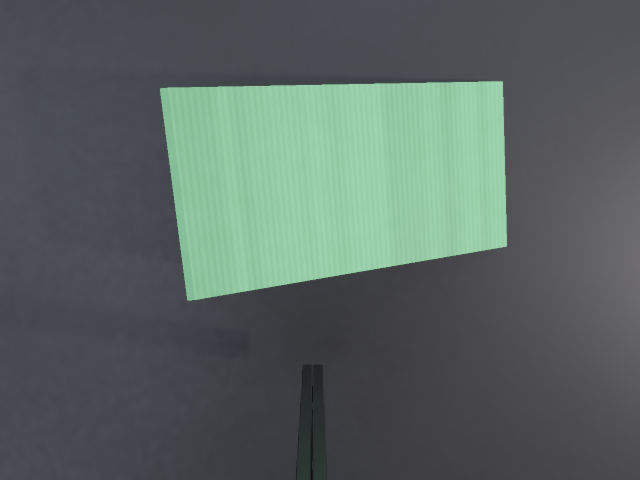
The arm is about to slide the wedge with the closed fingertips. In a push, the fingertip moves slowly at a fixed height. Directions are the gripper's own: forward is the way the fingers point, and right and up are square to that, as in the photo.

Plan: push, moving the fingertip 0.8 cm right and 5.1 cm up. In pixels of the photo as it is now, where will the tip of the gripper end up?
(338, 217)

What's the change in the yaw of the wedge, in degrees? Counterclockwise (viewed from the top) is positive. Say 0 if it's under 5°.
9

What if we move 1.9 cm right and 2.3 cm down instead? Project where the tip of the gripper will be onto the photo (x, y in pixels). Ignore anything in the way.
(372, 443)
